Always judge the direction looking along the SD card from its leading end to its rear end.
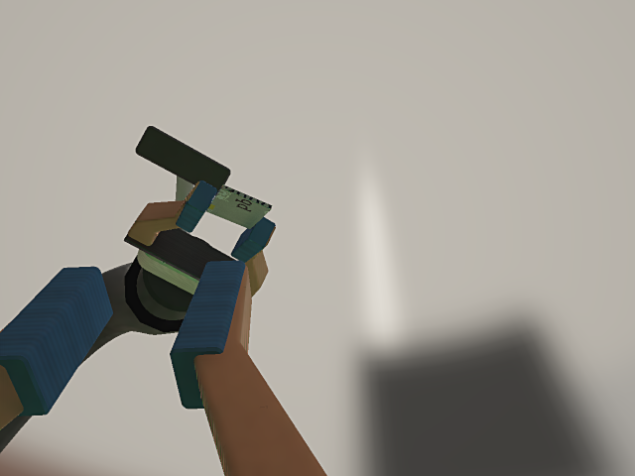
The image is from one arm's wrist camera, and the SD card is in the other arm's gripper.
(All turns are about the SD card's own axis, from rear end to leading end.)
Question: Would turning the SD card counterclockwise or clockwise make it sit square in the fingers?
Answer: Clockwise
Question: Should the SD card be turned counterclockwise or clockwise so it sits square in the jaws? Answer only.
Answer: Clockwise
